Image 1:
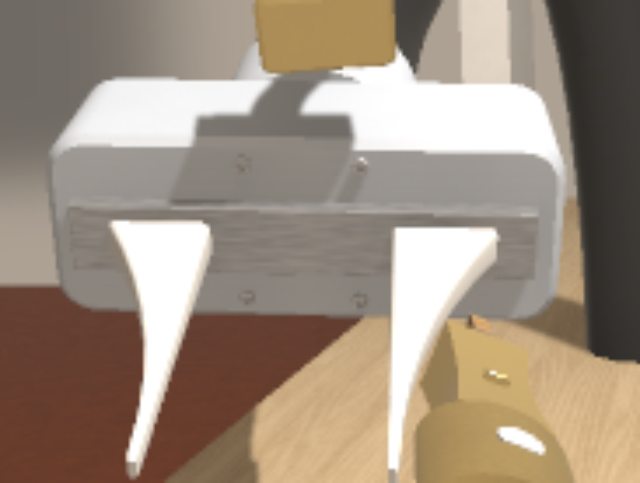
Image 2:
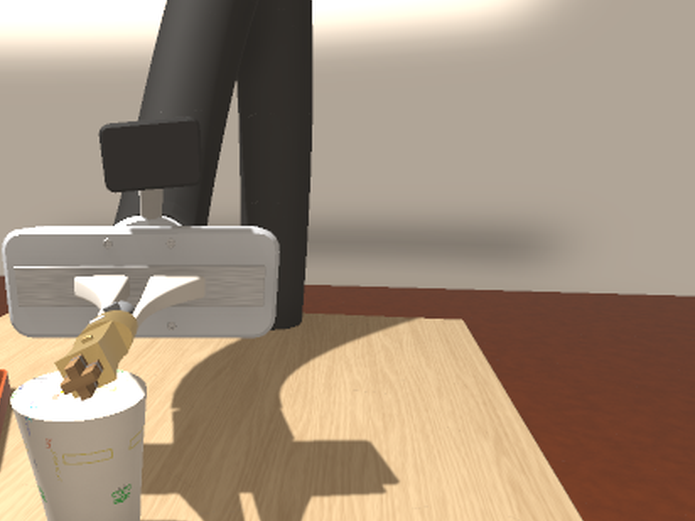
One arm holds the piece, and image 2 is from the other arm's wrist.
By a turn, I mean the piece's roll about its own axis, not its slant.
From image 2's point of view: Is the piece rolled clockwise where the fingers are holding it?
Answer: no
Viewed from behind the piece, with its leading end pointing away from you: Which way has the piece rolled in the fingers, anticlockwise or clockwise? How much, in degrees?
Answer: 25.1° clockwise
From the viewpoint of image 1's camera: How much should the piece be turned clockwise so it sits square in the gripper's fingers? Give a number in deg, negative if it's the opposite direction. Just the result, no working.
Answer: -25.1
